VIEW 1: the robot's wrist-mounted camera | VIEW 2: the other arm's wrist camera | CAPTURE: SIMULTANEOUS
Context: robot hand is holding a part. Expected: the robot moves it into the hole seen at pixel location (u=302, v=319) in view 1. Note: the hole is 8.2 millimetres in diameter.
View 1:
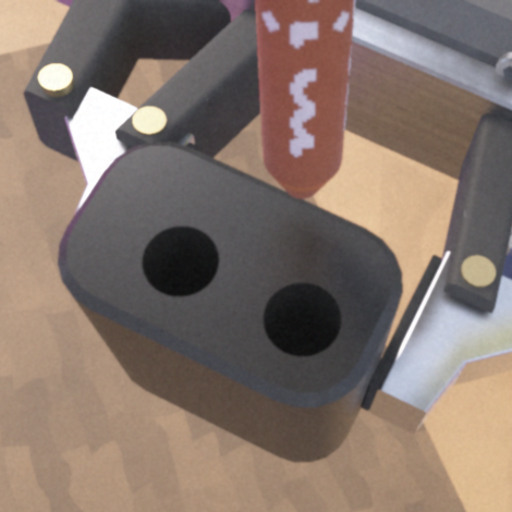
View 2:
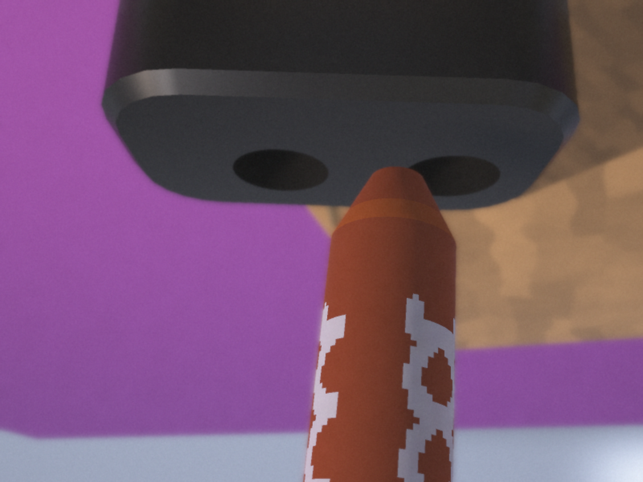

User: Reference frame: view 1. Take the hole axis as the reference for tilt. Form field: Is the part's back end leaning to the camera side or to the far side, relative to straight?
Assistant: The back end leans 9° to the far side.
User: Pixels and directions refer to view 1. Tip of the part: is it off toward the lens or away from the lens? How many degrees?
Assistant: Toward the lens, 9°
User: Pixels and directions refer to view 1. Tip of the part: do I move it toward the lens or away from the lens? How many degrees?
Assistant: Away from the lens, 9°
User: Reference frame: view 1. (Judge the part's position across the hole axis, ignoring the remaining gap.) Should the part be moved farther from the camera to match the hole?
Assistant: No
